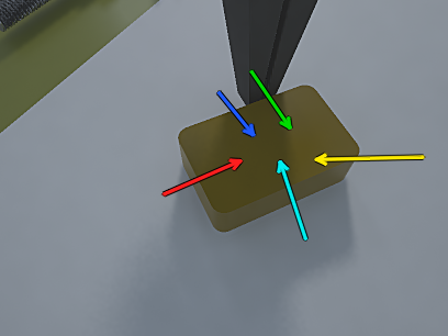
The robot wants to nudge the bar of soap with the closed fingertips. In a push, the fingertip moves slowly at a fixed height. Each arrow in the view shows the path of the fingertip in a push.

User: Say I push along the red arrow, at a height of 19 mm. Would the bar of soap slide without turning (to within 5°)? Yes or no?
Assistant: Yes
